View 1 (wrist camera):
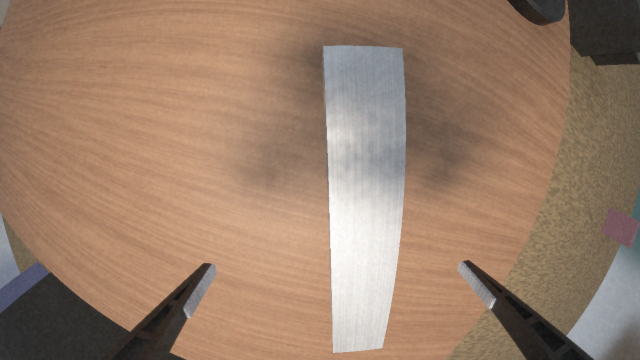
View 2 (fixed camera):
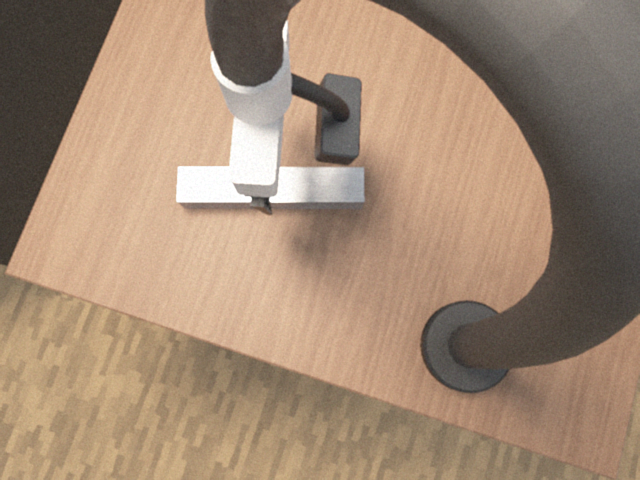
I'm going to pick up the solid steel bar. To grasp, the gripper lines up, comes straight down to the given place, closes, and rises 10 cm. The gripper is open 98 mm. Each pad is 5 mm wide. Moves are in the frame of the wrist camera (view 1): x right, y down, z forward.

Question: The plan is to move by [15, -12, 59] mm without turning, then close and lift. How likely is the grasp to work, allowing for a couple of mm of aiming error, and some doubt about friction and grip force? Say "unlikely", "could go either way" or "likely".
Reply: could go either way

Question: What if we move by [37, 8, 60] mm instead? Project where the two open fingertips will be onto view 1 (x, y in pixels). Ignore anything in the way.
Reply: [314, 249] and [456, 243]

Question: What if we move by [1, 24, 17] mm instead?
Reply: [238, 302] and [436, 298]

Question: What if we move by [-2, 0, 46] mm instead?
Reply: [245, 240] and [414, 240]
